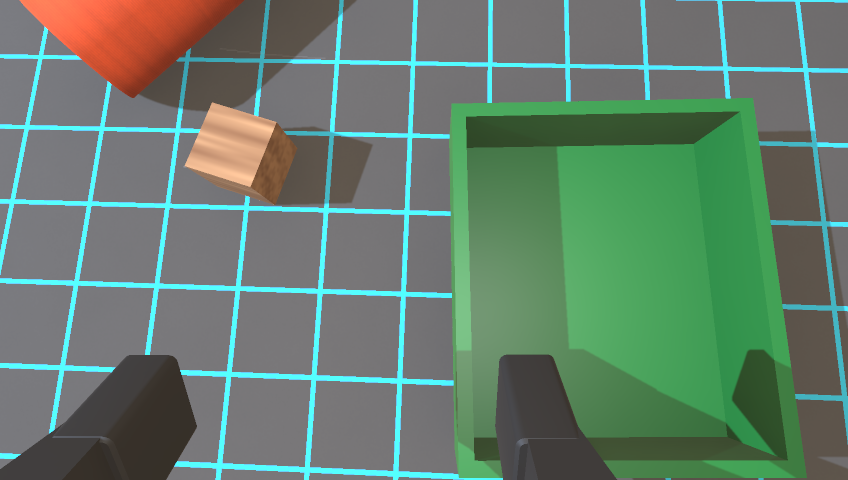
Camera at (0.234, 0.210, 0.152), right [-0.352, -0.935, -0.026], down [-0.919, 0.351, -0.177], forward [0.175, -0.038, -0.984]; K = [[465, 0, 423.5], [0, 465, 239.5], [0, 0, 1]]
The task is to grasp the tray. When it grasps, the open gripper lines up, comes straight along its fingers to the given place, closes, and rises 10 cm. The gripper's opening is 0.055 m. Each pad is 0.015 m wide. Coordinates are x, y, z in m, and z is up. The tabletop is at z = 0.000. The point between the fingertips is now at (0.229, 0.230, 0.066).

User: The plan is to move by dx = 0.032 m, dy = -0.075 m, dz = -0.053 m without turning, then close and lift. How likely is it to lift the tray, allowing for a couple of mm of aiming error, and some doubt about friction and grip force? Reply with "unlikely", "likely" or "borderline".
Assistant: unlikely
